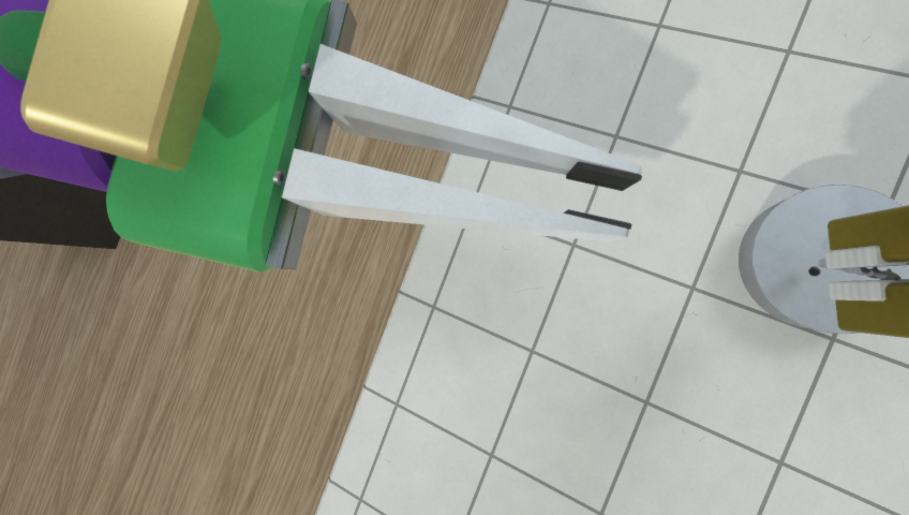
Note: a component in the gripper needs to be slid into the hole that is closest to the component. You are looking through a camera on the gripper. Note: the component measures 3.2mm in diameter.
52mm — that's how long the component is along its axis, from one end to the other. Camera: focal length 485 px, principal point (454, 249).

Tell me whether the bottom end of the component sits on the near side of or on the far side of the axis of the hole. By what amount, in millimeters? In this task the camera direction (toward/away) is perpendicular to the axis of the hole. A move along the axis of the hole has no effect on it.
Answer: 0.1 mm to the near side
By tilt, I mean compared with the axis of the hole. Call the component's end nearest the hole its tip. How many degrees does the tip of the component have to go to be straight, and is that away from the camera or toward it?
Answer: 4.5°, toward the camera
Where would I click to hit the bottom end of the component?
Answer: (823, 262)
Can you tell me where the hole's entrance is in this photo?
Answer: (814, 271)
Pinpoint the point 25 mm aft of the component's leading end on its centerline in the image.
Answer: (851, 268)
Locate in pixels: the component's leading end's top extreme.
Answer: (823, 258)
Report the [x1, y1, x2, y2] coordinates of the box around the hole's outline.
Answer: [809, 266, 820, 276]
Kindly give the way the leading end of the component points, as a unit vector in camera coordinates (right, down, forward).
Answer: [0.38, -0.04, 0.93]
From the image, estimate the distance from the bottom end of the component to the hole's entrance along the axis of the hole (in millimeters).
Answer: 9.2
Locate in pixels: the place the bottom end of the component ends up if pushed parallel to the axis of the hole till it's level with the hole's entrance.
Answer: (813, 264)
